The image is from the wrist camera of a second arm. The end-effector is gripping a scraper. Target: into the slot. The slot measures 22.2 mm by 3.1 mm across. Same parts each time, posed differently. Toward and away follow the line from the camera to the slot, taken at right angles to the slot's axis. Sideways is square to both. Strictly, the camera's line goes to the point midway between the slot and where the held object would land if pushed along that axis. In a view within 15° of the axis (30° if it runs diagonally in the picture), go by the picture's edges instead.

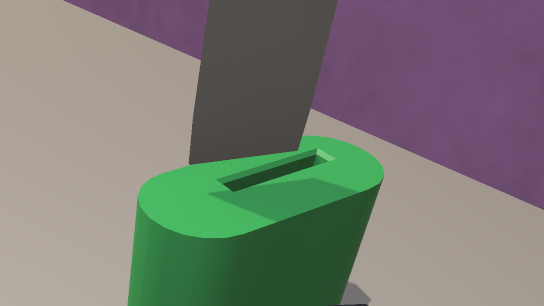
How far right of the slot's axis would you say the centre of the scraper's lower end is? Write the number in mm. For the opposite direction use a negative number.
-5.8
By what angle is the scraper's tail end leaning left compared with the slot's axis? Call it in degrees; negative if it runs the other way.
0
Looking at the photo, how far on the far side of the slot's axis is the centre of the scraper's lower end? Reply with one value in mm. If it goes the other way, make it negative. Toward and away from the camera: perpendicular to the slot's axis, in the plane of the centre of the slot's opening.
-5.4
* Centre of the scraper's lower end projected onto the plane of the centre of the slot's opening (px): x=240, y=178
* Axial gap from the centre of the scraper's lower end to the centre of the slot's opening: 4.0 mm

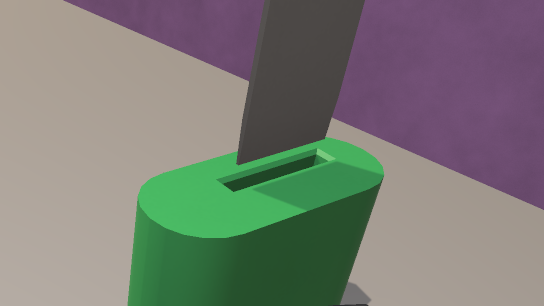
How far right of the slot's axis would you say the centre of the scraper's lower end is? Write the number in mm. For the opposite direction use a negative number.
0.0
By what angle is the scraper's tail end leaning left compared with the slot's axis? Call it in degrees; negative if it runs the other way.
0
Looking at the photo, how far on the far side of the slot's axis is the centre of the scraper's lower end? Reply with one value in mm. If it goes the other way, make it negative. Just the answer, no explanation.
0.0
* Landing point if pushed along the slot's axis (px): x=277, y=168
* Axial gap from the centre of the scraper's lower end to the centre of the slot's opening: 3.4 mm

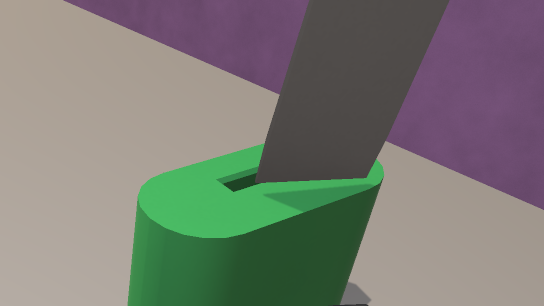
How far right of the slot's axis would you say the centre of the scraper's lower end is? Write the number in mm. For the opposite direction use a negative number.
5.7
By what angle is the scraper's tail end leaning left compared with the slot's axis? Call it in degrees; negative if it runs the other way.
-5
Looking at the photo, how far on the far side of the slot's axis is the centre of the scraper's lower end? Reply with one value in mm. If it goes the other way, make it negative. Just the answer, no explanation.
-4.0
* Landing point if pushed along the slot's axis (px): x=309, y=186
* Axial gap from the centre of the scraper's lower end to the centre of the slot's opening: 1.4 mm

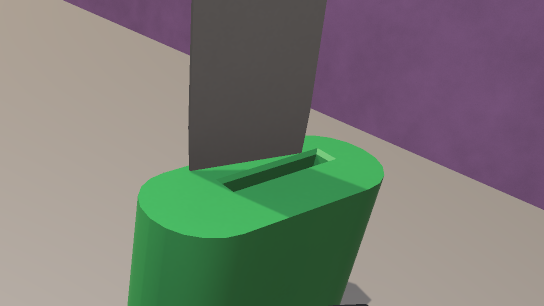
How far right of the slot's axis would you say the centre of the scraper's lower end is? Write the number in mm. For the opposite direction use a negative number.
-5.5
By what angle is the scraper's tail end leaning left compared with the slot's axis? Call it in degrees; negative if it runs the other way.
5
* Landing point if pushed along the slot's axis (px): x=244, y=167
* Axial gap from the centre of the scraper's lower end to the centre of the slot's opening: 1.3 mm

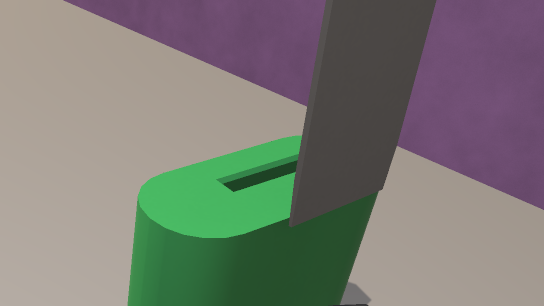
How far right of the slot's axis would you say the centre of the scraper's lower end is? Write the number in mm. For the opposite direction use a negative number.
10.6
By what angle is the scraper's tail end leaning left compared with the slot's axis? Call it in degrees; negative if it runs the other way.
4
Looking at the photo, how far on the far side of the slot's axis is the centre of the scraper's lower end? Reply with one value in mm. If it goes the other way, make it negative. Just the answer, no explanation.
-9.7
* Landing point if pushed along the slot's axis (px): x=335, y=210
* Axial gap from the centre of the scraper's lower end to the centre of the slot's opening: 0.7 mm

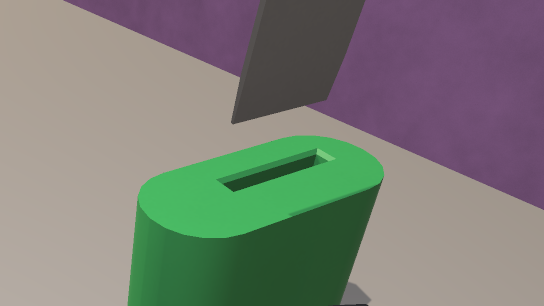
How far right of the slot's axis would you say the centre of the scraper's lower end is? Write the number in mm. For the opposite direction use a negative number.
-1.7
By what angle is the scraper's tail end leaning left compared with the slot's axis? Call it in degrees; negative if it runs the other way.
-4
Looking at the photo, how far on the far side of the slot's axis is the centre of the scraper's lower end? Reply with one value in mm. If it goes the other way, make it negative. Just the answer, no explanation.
-3.0
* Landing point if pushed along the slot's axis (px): x=265, y=175
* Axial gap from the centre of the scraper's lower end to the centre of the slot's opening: 11.8 mm
